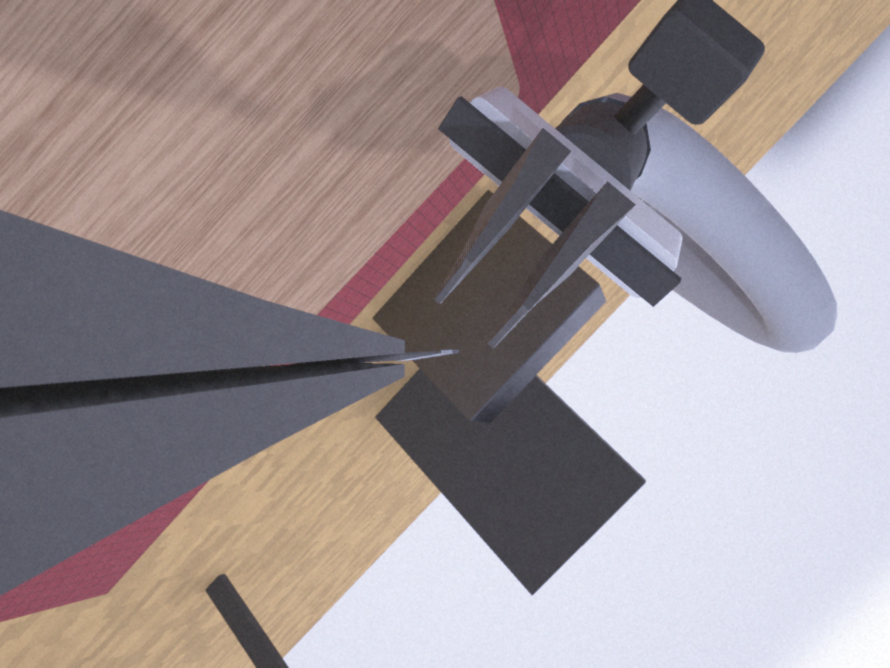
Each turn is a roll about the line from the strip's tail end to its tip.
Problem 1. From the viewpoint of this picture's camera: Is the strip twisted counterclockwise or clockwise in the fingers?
Counterclockwise
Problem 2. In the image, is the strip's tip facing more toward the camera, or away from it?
Away
